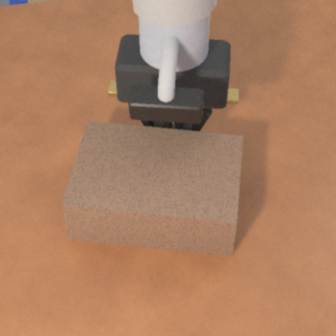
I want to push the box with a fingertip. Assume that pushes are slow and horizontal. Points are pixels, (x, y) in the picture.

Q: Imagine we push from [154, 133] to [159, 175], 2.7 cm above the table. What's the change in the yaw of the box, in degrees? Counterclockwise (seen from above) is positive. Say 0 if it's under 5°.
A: 0
